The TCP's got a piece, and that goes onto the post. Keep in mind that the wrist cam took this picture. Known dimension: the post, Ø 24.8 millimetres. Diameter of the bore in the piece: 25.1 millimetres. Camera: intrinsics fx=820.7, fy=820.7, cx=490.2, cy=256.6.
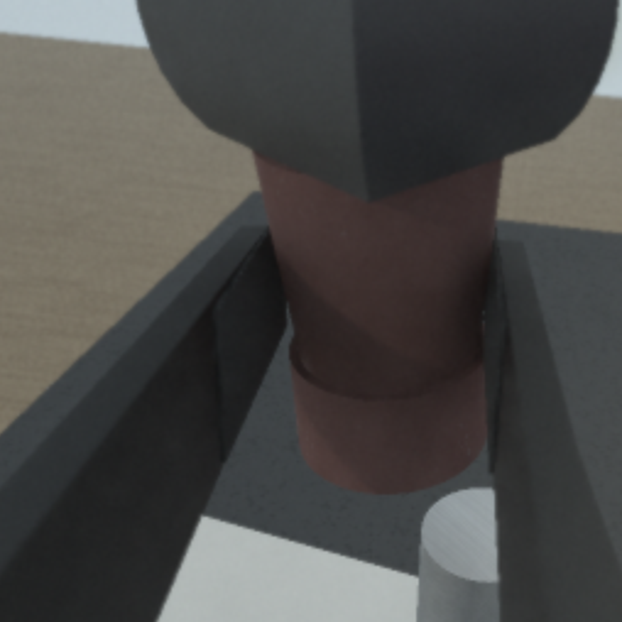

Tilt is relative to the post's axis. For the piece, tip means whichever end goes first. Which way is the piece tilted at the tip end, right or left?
Right
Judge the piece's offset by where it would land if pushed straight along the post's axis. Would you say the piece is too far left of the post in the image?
Yes
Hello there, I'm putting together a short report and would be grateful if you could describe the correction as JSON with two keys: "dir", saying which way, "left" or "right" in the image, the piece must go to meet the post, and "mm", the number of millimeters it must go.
{"dir": "right", "mm": 18.3}
